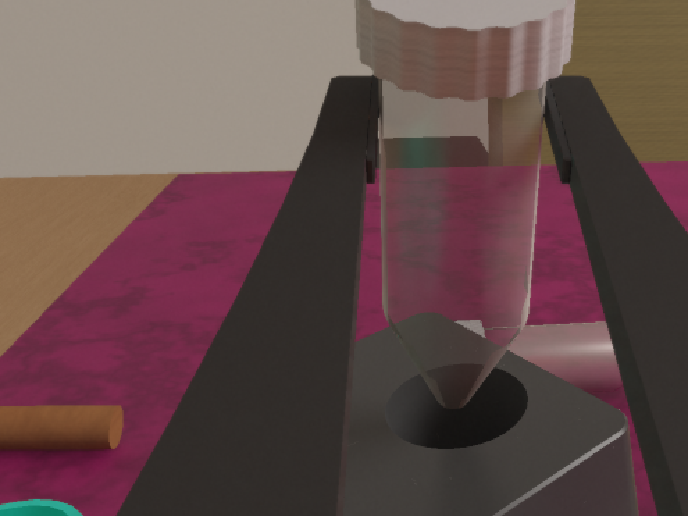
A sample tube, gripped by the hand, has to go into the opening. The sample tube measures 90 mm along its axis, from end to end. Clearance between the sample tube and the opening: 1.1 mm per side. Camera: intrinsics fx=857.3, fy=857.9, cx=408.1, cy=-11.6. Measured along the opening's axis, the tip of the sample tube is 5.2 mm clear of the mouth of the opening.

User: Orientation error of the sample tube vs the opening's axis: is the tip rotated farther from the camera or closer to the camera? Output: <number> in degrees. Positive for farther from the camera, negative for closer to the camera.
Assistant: 19
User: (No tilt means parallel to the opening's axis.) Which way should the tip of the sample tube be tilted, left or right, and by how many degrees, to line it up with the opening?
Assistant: Right, 7 degrees
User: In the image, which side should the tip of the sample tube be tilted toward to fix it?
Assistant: Right
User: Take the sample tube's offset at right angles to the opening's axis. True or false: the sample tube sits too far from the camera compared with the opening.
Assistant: False
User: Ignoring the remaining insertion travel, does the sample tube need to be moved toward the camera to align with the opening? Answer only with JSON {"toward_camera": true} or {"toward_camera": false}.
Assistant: {"toward_camera": false}
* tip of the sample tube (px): (452,394)
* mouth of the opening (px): (456,403)
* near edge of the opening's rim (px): (462,447)
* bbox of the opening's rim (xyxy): [385, 363, 527, 448]
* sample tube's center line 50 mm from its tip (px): (458,189)
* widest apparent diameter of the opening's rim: 143 px
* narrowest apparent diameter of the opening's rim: 83 px
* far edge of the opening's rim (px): (450,365)
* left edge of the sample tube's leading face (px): (435,395)
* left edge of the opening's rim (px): (385,412)
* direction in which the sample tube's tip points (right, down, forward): [0.00, 0.91, 0.41]
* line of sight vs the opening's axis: 59 degrees
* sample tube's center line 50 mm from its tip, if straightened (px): (420,151)
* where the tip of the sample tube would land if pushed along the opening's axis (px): (455,419)
